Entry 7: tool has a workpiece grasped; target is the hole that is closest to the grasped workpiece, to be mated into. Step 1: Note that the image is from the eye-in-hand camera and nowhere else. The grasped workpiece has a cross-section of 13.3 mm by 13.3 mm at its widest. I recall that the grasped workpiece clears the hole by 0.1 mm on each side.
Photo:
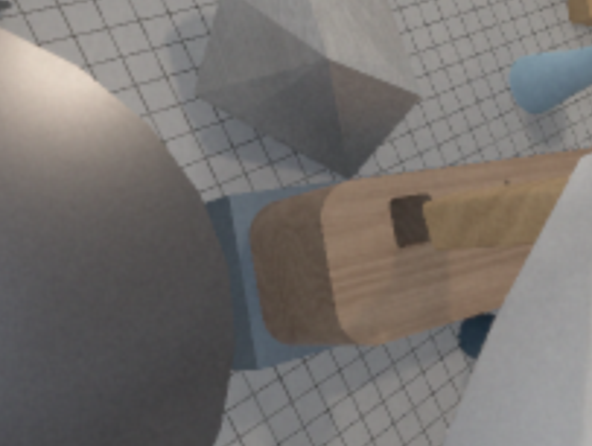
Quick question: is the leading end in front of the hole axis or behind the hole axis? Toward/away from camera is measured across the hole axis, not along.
behind
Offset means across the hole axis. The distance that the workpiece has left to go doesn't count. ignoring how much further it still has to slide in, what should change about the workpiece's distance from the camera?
make it closer
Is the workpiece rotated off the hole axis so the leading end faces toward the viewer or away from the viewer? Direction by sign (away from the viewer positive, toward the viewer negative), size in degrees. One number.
-1
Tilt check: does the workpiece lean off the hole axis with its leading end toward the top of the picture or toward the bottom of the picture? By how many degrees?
3° up
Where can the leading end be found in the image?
[447, 220]
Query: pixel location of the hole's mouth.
[414, 219]
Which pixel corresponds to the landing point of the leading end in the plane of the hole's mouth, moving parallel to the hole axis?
[424, 224]
